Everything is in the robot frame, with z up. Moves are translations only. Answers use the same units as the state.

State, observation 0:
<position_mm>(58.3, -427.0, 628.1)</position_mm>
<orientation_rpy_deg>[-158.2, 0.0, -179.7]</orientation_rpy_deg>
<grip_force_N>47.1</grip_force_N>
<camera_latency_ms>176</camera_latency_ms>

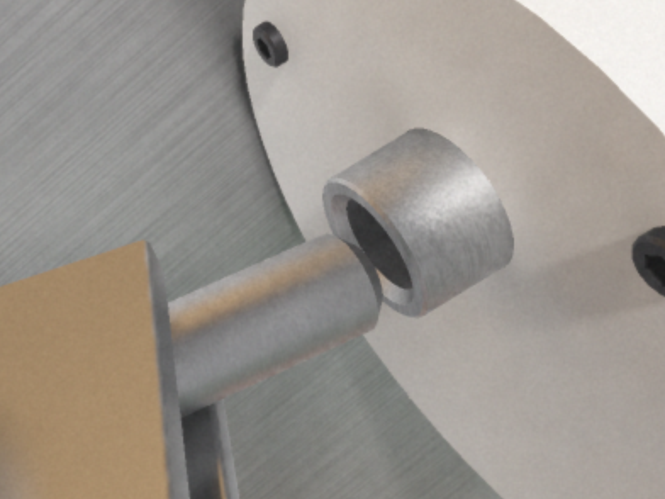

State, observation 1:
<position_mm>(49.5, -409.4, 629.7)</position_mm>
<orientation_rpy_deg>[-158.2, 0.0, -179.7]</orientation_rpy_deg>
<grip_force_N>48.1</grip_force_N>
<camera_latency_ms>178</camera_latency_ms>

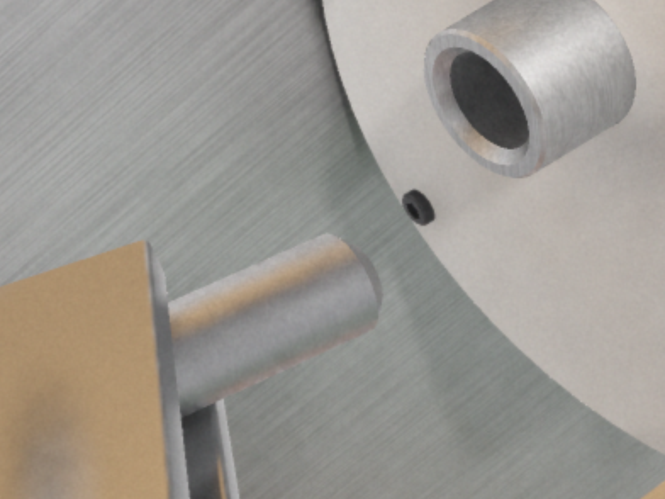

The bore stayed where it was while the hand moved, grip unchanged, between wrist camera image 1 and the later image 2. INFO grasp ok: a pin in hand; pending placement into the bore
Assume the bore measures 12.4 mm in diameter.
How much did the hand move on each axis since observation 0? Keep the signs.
(-8.8, 17.6, 1.6)
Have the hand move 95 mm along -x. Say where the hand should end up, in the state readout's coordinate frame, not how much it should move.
(-45.5, -409.4, 629.7)
